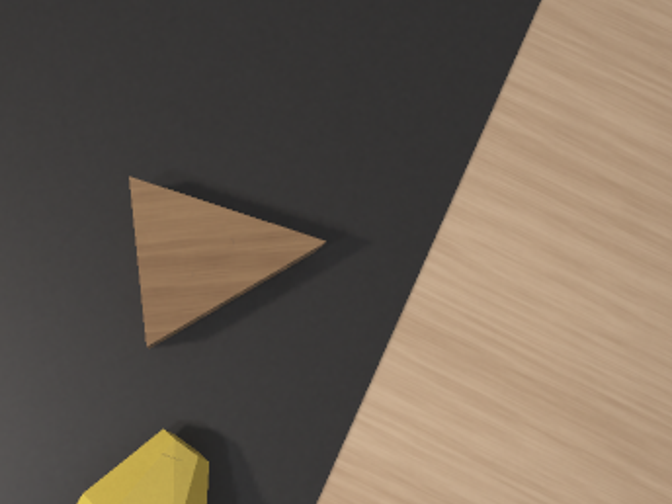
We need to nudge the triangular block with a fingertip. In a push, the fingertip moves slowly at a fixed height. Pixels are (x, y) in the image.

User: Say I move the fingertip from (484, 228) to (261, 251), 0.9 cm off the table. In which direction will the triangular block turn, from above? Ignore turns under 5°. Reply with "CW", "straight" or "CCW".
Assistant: straight
